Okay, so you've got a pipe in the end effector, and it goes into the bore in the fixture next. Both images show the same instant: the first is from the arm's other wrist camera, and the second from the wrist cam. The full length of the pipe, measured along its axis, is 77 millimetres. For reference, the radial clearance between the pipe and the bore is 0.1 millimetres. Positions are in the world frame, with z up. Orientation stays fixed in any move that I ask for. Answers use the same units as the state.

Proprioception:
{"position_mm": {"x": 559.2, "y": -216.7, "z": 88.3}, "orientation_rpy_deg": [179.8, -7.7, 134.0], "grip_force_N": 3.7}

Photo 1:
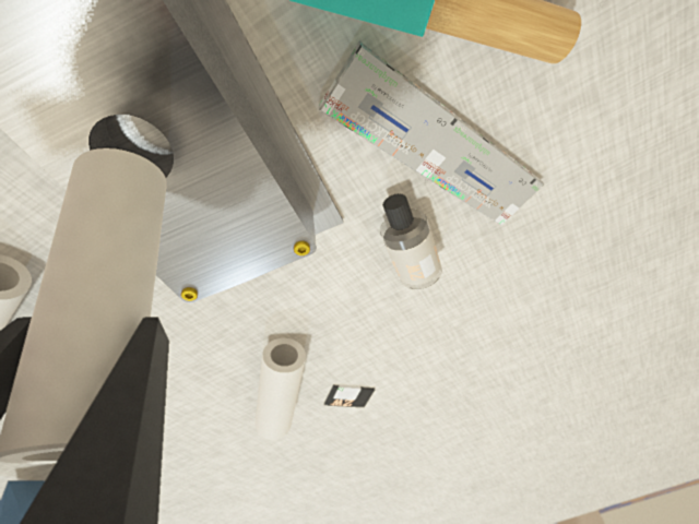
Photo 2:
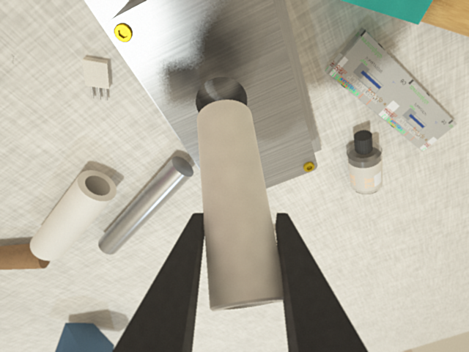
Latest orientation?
[179.8, -7.7, 134.0]
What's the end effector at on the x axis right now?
559.2 mm
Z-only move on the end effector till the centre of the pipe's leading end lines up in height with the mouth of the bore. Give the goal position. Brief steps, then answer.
Now at {"x": 559.2, "y": -216.7, "z": 88.3}
Move by {"x": 0.0, "y": 0.0, "z": -13.8}
x: 559.2 + 0.0 = 559.2
y: -216.7 + 0.0 = -216.7
z: 88.3 - 13.8 = 74.5
Answer: {"x": 559.2, "y": -216.7, "z": 74.5}
